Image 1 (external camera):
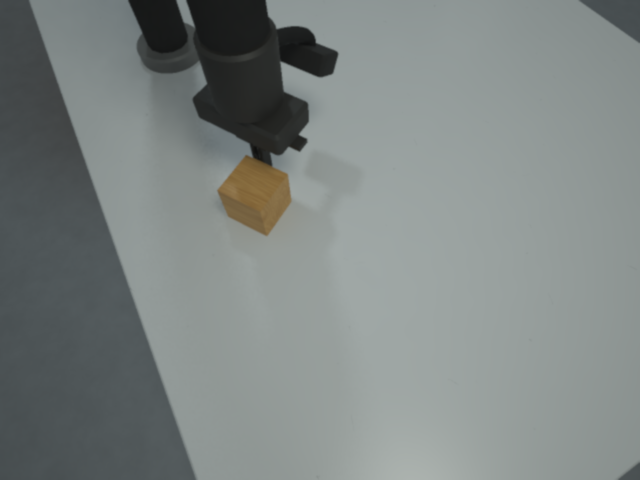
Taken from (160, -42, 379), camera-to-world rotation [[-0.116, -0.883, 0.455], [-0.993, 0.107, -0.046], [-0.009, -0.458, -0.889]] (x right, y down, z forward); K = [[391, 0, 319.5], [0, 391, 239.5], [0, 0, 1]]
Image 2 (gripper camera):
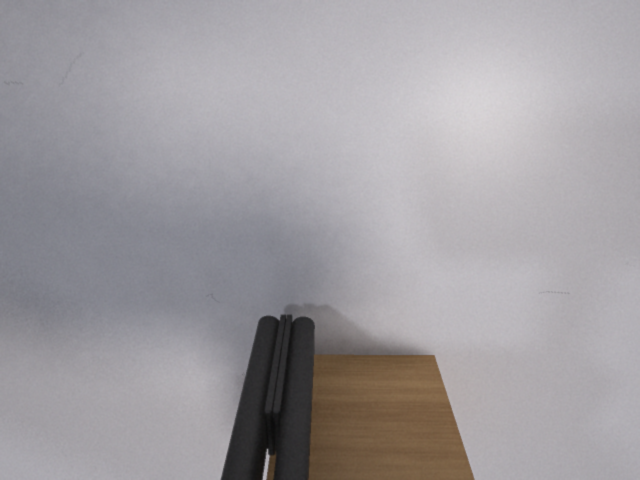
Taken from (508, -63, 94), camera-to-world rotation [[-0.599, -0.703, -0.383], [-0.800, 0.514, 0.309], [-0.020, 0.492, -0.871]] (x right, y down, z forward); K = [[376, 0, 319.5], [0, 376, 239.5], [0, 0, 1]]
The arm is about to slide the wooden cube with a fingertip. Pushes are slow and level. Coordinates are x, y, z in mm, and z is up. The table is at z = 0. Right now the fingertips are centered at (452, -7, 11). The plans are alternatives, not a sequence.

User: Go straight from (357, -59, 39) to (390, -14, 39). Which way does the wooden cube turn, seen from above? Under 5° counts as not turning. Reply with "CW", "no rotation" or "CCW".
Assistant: no rotation

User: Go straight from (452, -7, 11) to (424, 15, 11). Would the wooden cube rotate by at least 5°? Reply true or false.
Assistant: true

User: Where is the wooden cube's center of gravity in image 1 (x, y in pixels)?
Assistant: (256, 196)

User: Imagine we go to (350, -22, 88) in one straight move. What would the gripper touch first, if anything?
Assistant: The wooden cube

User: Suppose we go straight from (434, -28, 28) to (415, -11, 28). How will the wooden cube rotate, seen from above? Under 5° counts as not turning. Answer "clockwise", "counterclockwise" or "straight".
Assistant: straight

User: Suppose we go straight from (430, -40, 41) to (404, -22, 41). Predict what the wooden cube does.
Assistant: It slides, and turns clockwise by about 15° (seen from above).
